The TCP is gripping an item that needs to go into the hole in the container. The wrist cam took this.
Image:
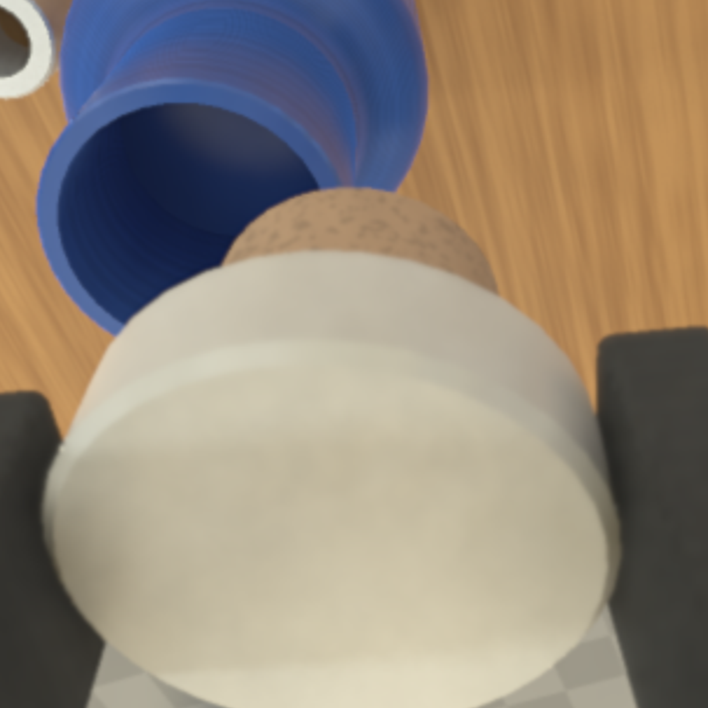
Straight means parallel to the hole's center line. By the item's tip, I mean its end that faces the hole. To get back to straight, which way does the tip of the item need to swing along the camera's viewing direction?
Away from the camera
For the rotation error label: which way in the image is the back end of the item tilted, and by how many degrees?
Left, 2°
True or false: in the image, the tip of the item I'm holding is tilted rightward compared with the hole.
True
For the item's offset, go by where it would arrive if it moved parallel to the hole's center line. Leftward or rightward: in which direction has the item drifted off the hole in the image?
Rightward
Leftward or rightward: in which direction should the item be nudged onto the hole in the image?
Leftward
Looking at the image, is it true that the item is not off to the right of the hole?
No
